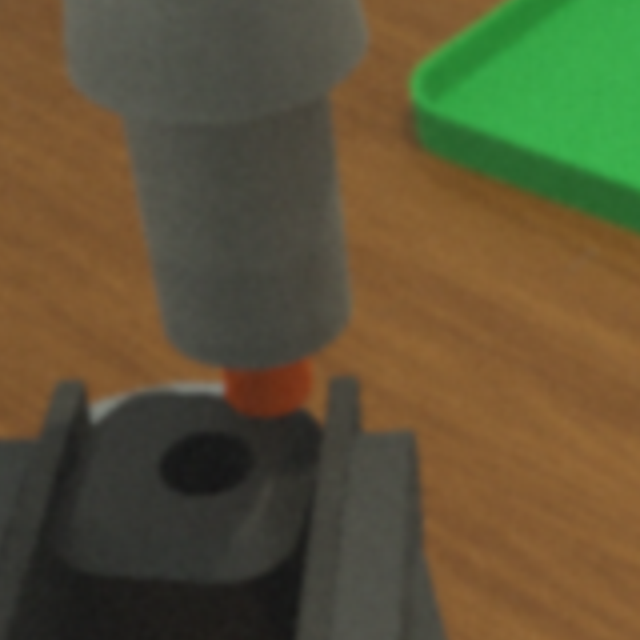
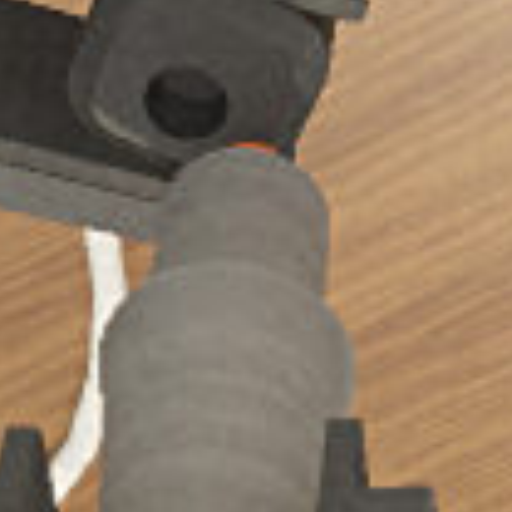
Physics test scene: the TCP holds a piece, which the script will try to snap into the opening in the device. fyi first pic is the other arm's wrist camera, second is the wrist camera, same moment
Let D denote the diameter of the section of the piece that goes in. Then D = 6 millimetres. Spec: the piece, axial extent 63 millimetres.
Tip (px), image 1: [269, 389]
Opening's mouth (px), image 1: [206, 463]
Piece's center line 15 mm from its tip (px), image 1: [241, 201]
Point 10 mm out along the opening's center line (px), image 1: [182, 344]
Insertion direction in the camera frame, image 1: [0.03, 0.71, 0.71]
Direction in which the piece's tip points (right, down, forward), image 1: [0.02, 0.73, 0.69]
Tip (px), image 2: [251, 175]
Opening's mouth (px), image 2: [186, 103]
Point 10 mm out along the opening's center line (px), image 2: [170, 170]
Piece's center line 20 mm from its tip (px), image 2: [234, 323]
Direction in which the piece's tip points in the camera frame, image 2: [-0.06, -0.65, 0.76]
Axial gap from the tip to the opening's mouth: 0.9 mm
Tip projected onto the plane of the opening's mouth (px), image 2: [253, 169]
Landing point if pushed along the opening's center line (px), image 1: [270, 399]

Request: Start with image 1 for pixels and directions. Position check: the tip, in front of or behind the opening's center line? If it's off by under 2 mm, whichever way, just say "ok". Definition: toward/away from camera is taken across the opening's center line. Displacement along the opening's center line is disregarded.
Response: Behind

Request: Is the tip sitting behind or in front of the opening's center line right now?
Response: Behind

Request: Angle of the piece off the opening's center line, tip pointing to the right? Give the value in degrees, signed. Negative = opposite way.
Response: -1

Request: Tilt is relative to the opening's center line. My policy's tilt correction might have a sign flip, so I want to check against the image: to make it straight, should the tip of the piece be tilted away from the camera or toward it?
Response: The tip should be tilted away from the camera.

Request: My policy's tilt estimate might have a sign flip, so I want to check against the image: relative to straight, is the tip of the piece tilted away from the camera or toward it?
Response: The tip is tilted toward the camera.

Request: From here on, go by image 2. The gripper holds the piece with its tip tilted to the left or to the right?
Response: The tip is tilted to the left.

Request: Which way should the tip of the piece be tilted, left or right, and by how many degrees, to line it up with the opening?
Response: Right, 2 degrees
